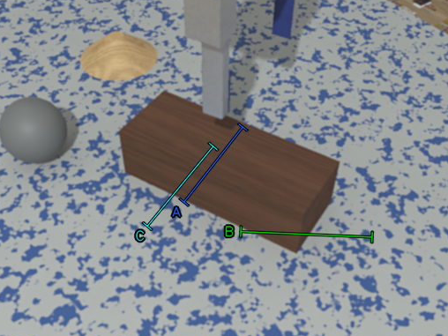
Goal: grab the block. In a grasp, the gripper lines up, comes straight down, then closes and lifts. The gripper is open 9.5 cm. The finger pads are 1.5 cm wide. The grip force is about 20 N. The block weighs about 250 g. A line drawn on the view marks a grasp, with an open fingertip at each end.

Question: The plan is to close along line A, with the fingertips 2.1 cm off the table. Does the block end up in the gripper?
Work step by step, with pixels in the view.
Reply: Open fingertips: (184, 202) and (242, 127)
Way in: clear.
The fingers overlap it by 2.4 cm from their tips.
Width at the pads: 5.9 cm
Once gripped, the pads press on it head-on.
Weight: about 250 g
Center of mass: (226, 167), 1.1 cm horizontally from the middle of where it's gripped
The pads can hold that.
Answer: Yes.
